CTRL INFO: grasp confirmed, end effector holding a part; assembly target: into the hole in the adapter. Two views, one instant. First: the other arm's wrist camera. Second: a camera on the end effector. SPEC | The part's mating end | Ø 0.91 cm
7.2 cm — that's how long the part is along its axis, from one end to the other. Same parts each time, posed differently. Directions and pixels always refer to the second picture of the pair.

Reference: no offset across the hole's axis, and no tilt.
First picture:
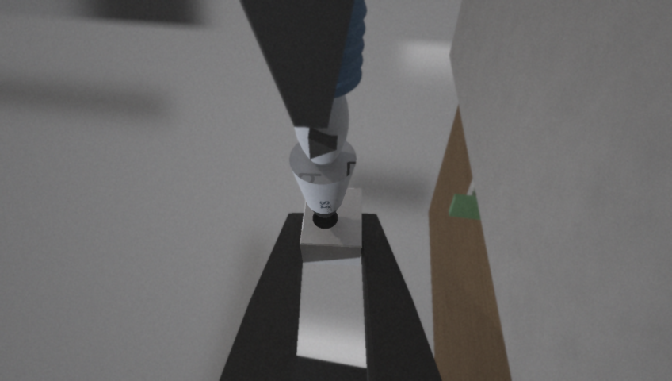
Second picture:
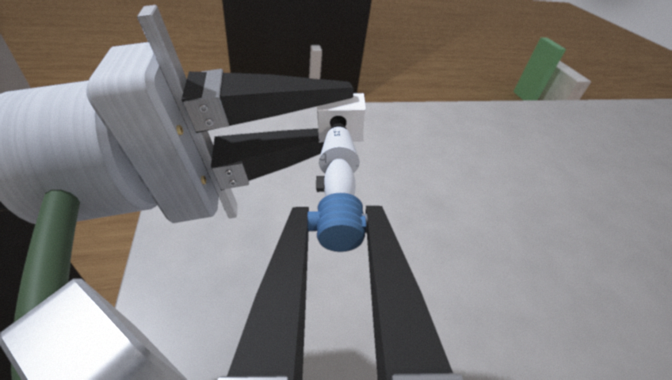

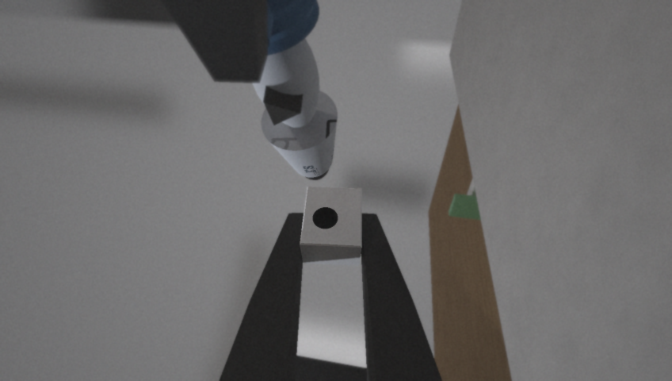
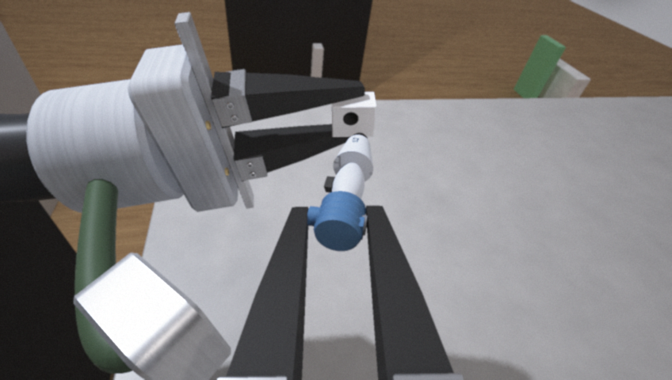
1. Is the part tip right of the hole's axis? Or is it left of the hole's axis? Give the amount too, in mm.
right, 4 mm
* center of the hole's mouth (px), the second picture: (350, 118)
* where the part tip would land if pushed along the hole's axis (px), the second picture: (357, 114)
